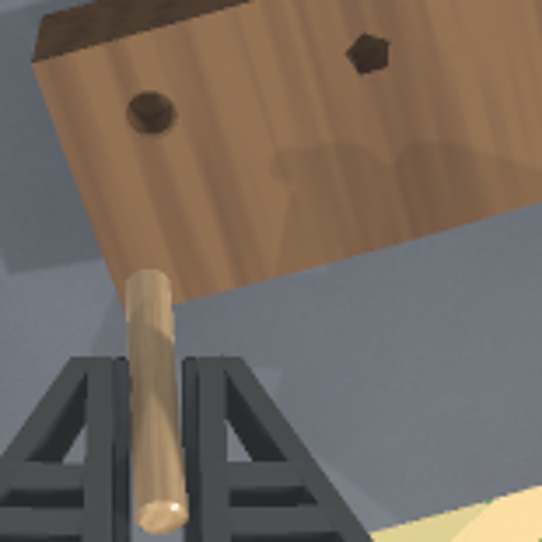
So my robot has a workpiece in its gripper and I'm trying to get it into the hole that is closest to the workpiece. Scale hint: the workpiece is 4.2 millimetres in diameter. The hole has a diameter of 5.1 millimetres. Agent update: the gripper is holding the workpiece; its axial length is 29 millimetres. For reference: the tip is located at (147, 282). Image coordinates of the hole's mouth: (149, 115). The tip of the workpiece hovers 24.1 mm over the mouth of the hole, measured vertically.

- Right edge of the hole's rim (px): (173, 116)
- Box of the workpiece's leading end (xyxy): [129, 269, 165, 296]
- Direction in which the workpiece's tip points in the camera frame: [-0.05, -0.45, 0.89]
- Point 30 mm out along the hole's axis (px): (148, 259)
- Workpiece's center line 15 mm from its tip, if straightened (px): (146, 375)
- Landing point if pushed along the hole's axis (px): (148, 166)
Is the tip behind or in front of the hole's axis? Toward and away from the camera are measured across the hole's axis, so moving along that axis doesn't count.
Behind
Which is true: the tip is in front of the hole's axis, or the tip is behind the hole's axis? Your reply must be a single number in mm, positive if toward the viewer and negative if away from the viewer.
-6
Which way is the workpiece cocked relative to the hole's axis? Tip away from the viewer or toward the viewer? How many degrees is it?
9 deg toward
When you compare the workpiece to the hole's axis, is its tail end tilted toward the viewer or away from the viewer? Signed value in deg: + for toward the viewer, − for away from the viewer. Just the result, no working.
-9
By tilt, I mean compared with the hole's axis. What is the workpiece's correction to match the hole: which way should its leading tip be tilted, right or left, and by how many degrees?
Right, 3 degrees
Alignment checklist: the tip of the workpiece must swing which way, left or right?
right
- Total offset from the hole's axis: 6 mm
